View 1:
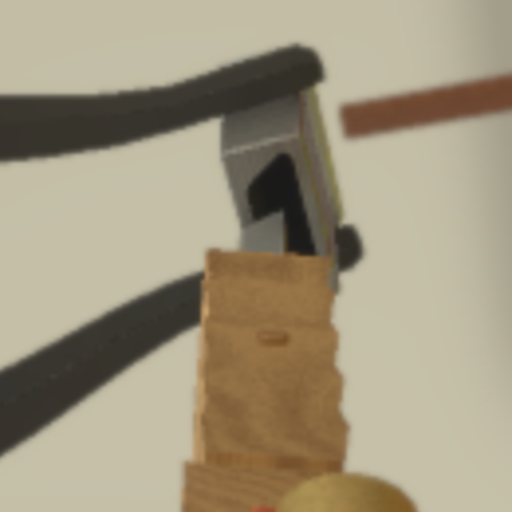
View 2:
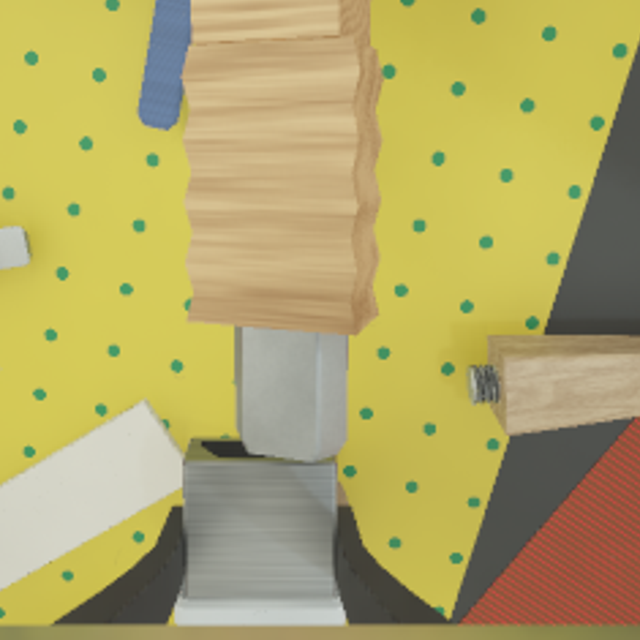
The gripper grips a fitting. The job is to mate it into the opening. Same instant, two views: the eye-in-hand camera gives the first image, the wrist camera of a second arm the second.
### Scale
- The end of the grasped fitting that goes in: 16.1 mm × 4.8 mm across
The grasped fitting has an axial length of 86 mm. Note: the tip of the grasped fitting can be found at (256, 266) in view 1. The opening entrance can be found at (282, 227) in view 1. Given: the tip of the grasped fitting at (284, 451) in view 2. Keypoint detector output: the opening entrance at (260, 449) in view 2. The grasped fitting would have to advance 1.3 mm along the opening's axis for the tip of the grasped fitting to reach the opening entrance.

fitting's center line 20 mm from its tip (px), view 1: (258, 355)
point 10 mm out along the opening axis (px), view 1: (284, 268)
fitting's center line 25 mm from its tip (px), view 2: (284, 268)
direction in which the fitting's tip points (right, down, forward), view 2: [0.00, 0.99, 0.15]
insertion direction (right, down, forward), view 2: [0.00, 0.99, 0.15]
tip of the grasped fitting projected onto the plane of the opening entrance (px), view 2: (284, 460)
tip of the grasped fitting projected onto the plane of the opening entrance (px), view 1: (256, 261)

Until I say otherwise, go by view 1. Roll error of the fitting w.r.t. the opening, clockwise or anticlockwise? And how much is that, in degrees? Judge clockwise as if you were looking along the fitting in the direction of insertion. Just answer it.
clockwise, 20°

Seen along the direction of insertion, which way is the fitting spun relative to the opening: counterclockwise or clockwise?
It's spun clockwise.

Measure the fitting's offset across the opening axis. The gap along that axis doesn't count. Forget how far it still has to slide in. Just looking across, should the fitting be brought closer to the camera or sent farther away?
closer

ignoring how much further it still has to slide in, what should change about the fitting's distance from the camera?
make it closer

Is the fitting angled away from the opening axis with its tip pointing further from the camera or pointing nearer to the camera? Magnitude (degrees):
0°

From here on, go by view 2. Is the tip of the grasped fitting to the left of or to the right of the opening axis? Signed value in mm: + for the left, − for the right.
-3

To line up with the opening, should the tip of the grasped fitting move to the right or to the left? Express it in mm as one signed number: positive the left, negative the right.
3
